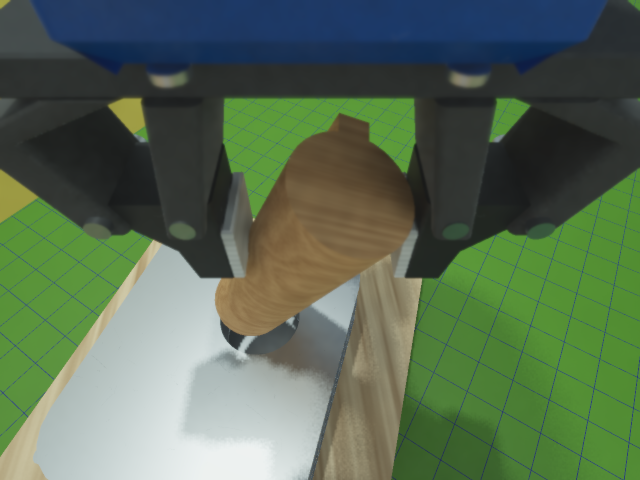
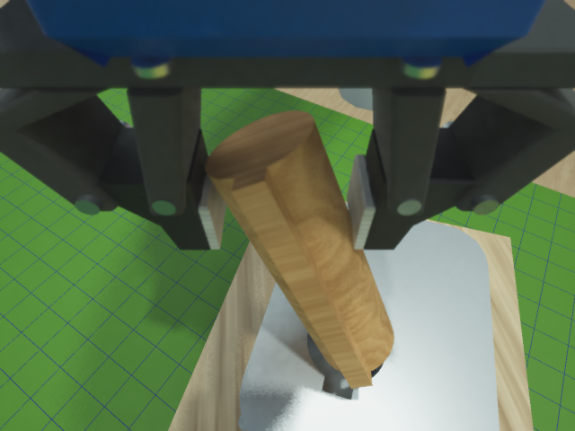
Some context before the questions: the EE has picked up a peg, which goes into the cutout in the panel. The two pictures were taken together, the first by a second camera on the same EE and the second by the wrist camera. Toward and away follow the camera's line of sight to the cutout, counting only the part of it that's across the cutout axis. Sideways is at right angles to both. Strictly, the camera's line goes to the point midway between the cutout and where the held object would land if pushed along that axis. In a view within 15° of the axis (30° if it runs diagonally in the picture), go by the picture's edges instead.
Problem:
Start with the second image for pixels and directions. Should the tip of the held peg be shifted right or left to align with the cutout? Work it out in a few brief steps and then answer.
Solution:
Tip at (356, 337), cutout at (346, 341)
Gap along the axis ≈ 10.0 mm
Pushed straight in, it lands at (352, 346)
Its miss has a component of 7.0 px right
Scale that way ≈ 2.78 px/mm
Offset = 7.0 / 2.78 = 2.5 mm
So: Left
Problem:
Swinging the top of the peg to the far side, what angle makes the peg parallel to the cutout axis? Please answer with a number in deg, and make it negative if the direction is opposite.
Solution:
-1
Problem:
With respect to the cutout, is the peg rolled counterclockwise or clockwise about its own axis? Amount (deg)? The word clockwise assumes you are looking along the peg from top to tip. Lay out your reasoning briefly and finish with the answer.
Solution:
Across its tip, its midline runs from (321, 343) to (393, 331)
Matched to the cutout, that would run from (322, 334) to (393, 341)
So it's rolled about 16° counterclockwise
So: Counterclockwise, 16°
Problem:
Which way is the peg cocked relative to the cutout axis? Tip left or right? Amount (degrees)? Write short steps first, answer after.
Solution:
Tip at (356, 337)
50 mm back along its center line: (307, 239)
If it were straight, that would be at (388, 267)
The difference has a component of 87.4 px left
At about 3.97 px/mm, that's 87.4 / 3.97 = 22.0 mm
Its top leans asin(22.0 / 50) = 26° that way, so its tip points right
So: Right, 26°
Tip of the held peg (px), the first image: (252, 299)
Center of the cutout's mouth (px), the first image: (260, 316)
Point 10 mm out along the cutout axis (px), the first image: (256, 303)
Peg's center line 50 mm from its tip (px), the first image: (297, 250)
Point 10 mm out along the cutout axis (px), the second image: (350, 332)
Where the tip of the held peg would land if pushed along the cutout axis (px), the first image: (255, 312)
